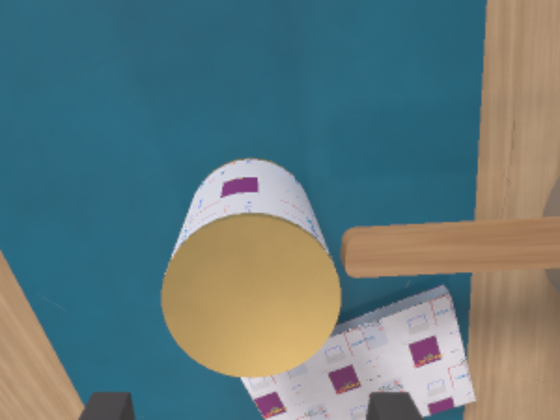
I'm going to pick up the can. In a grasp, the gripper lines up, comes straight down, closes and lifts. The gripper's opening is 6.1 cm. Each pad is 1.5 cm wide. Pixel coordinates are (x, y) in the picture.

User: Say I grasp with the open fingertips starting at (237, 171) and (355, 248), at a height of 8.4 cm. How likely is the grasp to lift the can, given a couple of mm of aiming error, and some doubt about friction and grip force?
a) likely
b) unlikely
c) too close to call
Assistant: b
